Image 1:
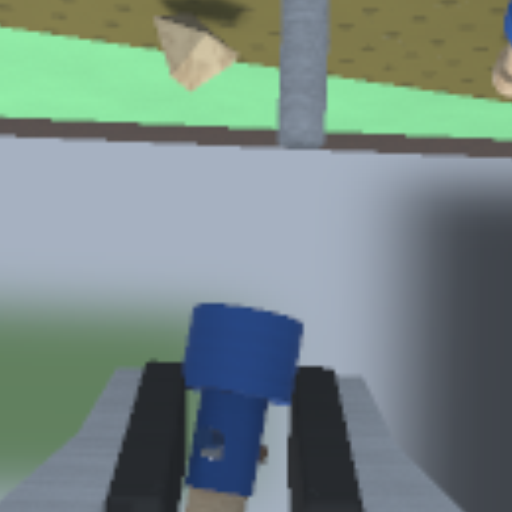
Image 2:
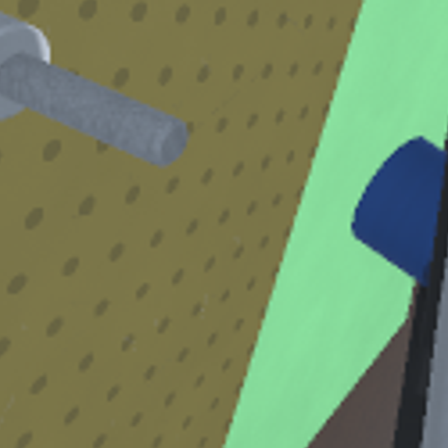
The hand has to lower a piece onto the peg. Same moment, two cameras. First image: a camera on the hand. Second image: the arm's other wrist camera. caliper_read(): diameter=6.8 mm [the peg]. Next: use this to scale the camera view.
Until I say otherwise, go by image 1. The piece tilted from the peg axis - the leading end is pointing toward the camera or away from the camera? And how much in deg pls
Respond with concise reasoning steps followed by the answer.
If it were straight, the piece would be seen about 88° from end-on
It's seen about 81° from end-on
Its tail end leans 88 - 81 = 7° toward the camera, so its leading end points away from the camera
Answer: 7 deg away

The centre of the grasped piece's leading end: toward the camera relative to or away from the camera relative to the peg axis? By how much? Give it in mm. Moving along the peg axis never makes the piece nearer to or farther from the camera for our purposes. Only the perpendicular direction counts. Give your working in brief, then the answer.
Image 1: leading end at (248, 315), peg at (300, 146)
Image 2: leading end at (389, 187), peg at (174, 144)
Let g be the gap along the axis, d the offset away from image 1's camera, and s the offset to the right in image 1
s ≈ -6.9 mm
In image 1 it looks 27.0 mm out along the axis: 0.98 g + 0.2 d + 0.01 s = 27.0
In image 2 it looks -7.0 mm across the axis (down is positive): -0.66 d - 0.75 s = -7.0
Solving: g = 23.9 mm, d = 18.4 mm
Answer: 18.4 mm away

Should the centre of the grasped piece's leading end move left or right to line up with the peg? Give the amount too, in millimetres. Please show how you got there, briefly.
Leading end at (248, 315), peg at (300, 146)
Gap along the axis ≈ 23.9 mm
Pushed straight on, it lands at (254, 167)
Its miss has a component of 45.5 px left
Scale that way ≈ 6.58 px/mm
Offset = 45.5 / 6.58 = 6.9 mm
Answer: 6.9 mm right

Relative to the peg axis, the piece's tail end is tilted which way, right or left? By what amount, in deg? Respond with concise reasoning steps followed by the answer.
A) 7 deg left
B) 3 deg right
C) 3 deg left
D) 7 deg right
Leading end at (248, 315)
20 mm back along its center line: (227, 441)
If it were straight, that would be at (243, 442)
The difference has a component of 16.2 px left
At about 6.38 px/mm, that's 16.2 / 6.38 = 2.5 mm
Its tail end leans asin(2.5 / 20) = 7° that way, so its leading end points right
Answer: A
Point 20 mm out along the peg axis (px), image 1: (295, 286)
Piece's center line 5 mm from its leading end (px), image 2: (416, 205)
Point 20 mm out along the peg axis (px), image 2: (303, 201)
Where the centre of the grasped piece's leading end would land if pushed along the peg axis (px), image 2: (254, 129)

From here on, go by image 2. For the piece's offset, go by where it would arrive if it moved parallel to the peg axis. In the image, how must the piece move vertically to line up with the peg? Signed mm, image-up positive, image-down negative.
-6.4 mm
